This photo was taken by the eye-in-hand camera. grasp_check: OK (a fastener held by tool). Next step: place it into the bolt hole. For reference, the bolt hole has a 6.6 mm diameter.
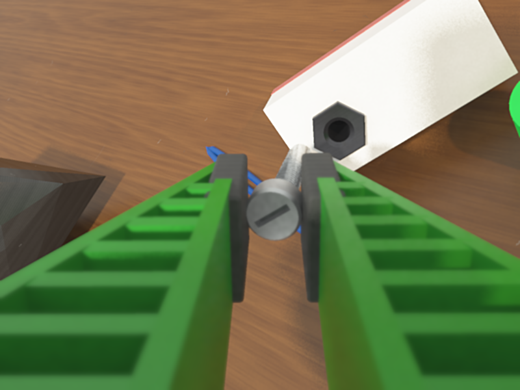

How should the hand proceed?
Swing the fastener's back end 5° right and 2° up in the image, pivoting on its tip. Shift the fastener 9.8 mm right. Then push it straight in.
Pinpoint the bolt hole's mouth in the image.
[338, 132]
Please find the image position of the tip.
[300, 154]
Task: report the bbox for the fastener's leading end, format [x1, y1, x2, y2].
[289, 143, 311, 164]
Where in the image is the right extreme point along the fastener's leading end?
[311, 154]
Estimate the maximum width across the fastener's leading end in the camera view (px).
23 px
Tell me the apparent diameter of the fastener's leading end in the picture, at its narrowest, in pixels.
21 px
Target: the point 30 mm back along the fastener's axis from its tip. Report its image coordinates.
[279, 199]
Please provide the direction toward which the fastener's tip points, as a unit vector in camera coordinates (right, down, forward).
[0.21, -0.38, 0.90]
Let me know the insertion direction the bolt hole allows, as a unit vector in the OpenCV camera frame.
[0.12, -0.35, 0.93]
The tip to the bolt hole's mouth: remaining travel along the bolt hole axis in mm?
Hard to tell from nearly end-on: probably 9 to 26 mm. A side view would settle it.
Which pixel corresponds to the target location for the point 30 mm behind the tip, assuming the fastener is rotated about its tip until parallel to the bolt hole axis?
[292, 194]
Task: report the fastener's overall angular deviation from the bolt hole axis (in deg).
5°
